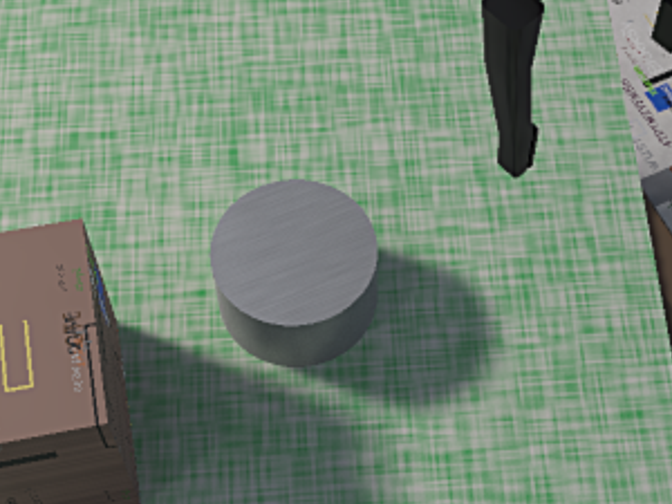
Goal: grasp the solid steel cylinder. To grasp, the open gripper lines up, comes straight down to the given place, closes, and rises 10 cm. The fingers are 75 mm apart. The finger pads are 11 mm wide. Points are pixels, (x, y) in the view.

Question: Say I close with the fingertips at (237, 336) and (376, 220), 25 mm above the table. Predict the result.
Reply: It's held firmly, and lifts cleanly.
